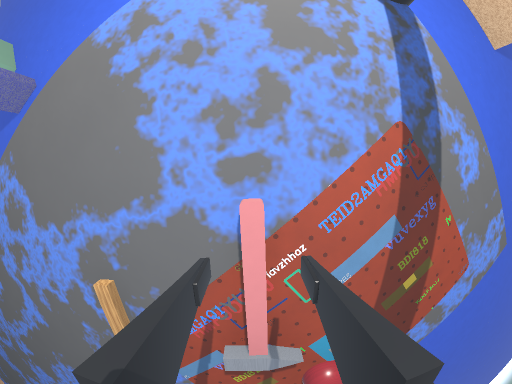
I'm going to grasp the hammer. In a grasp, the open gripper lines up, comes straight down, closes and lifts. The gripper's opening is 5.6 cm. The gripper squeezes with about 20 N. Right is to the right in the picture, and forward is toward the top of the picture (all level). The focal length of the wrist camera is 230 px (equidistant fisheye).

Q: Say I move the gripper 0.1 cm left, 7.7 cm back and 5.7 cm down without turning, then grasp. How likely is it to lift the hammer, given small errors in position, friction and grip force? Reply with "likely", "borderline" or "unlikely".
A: likely

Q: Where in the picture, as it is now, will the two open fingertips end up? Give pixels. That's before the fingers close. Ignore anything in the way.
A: [225, 312] and [283, 311]

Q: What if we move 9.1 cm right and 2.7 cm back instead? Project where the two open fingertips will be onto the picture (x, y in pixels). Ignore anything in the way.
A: [346, 297] and [409, 285]

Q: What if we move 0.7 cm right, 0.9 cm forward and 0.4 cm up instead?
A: [220, 256] and [314, 253]

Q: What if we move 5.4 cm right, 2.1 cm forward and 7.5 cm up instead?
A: [343, 303] and [463, 273]

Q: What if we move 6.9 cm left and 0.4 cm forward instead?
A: [115, 253] and [190, 258]

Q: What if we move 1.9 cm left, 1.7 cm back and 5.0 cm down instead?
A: [200, 259] and [265, 259]

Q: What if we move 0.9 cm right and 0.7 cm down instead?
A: [226, 262] and [312, 259]

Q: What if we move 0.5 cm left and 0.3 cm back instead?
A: [203, 271] and [292, 270]
